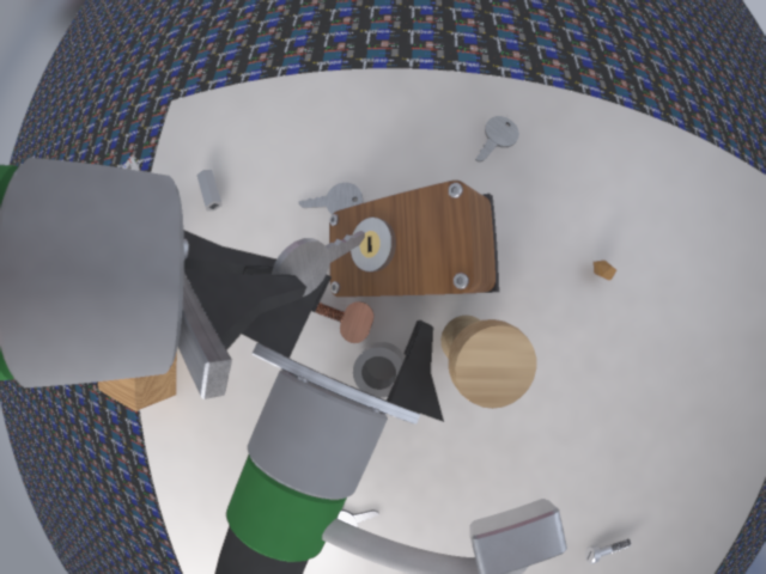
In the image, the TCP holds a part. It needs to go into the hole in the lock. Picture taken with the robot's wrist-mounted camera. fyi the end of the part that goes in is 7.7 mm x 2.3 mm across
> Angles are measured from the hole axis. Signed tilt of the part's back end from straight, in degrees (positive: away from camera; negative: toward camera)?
+7°

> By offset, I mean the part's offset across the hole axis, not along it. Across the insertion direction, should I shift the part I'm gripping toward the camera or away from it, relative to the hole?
I should shift it away from the camera.

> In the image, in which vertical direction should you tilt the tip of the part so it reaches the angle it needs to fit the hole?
Down

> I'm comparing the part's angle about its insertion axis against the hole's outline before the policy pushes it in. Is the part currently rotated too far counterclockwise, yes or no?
No.

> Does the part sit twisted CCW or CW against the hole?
It sits twisted 35° CW.

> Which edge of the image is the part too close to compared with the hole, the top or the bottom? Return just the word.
top

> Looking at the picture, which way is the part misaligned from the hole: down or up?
Up
